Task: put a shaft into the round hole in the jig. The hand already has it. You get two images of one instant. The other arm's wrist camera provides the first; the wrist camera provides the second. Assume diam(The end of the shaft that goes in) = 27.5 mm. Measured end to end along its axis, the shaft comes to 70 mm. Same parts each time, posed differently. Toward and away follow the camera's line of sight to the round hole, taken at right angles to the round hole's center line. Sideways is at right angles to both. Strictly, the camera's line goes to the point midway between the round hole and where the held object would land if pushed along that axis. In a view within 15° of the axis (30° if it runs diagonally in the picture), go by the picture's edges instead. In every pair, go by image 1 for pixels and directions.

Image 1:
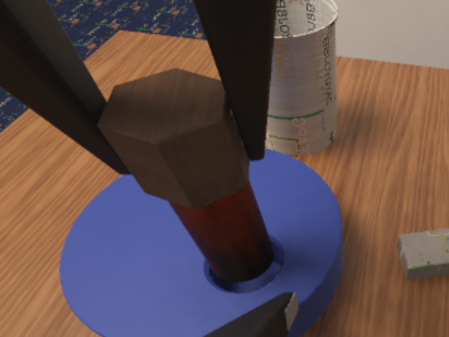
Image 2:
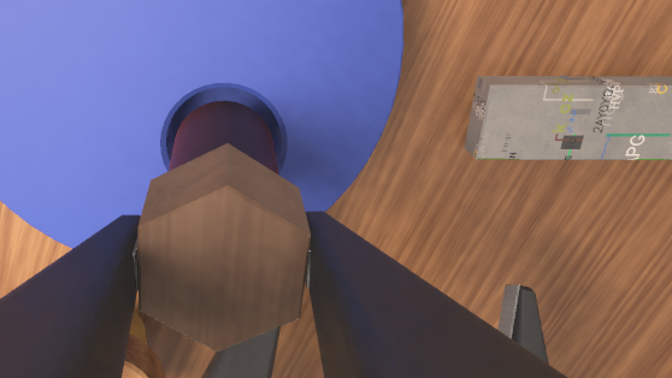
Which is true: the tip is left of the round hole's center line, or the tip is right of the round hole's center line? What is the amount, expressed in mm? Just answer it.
0.0 mm
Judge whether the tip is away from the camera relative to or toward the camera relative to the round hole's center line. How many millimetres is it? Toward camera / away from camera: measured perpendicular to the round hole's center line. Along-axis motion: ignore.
0.0 mm
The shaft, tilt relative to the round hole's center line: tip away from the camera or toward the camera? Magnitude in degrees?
0°
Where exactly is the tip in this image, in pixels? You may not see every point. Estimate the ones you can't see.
(244, 259)

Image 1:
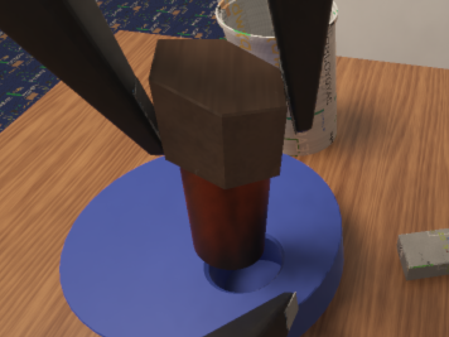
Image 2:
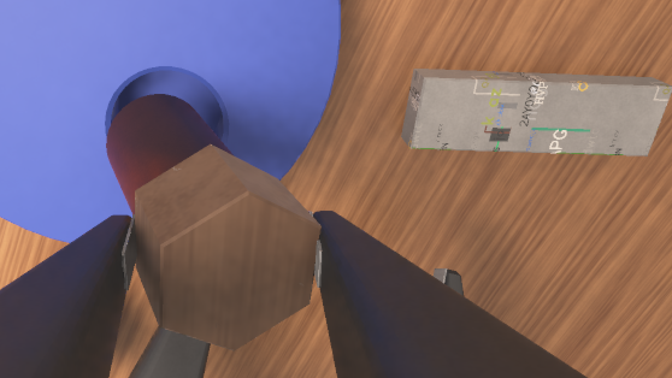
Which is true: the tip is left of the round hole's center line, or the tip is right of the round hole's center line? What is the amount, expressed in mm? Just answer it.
left, 2.7 mm
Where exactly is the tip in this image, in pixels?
(230, 245)

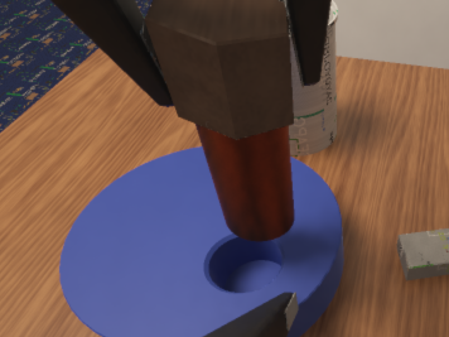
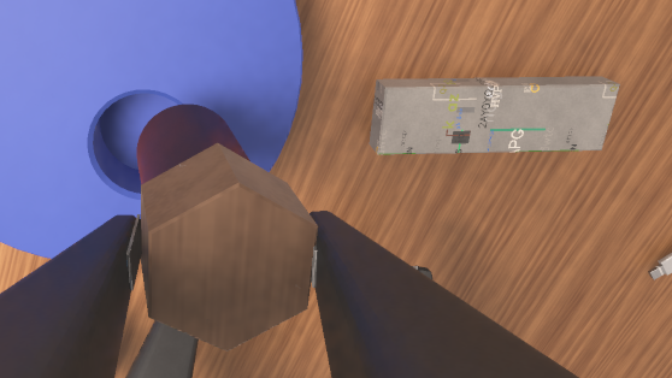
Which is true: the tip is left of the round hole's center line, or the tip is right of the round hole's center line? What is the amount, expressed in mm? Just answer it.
right, 13.1 mm
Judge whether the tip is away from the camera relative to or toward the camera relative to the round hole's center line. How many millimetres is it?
away, 1.9 mm
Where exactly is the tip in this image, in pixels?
(261, 219)
